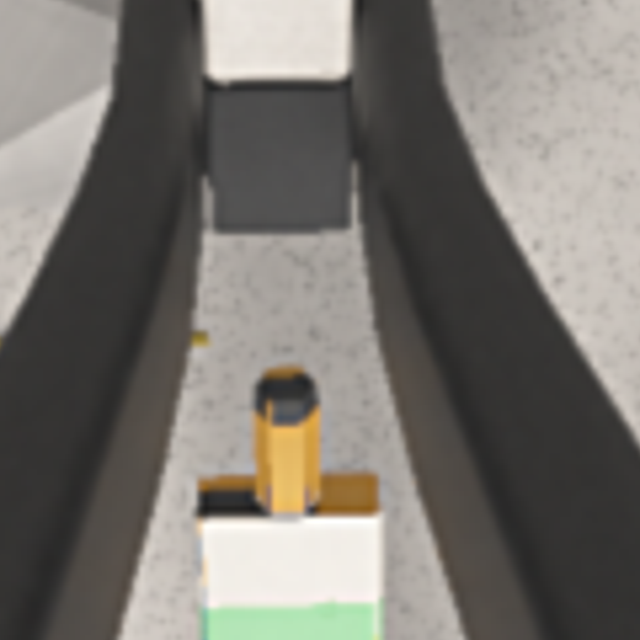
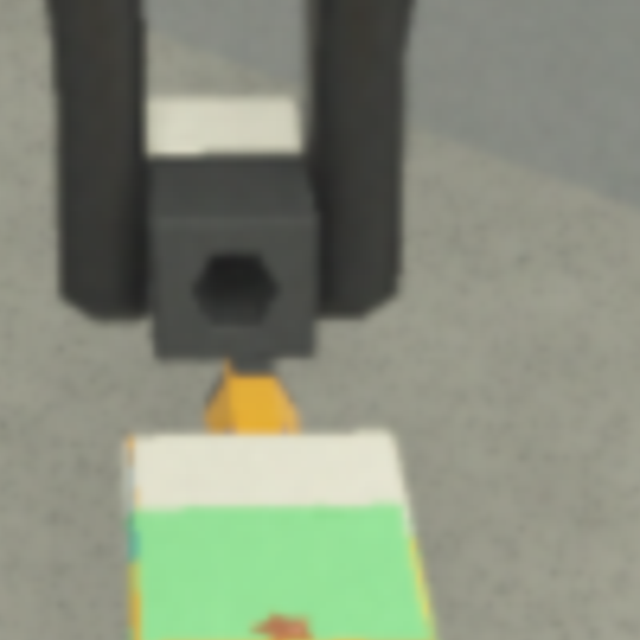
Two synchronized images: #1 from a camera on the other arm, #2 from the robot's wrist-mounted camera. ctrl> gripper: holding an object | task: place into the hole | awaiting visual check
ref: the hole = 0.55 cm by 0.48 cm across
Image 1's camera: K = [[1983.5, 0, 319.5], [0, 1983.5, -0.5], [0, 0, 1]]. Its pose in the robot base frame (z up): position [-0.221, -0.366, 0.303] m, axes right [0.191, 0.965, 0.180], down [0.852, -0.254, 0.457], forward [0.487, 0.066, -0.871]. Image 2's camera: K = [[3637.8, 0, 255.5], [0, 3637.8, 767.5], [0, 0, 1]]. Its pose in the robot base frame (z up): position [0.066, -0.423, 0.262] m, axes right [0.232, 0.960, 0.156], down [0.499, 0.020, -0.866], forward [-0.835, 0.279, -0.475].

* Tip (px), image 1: [285, 383]
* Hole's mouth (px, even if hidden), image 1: [281, 201]
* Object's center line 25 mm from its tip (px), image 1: [290, 620]
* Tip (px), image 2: [248, 397]
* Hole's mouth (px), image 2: [235, 292]
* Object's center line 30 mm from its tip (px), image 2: [277, 632]
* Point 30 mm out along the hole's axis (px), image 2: [260, 493]
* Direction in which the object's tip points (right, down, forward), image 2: [-0.05, -0.48, 0.87]
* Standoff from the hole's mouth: 16.9 mm
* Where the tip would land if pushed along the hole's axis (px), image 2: [235, 290]
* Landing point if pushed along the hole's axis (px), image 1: [281, 202]
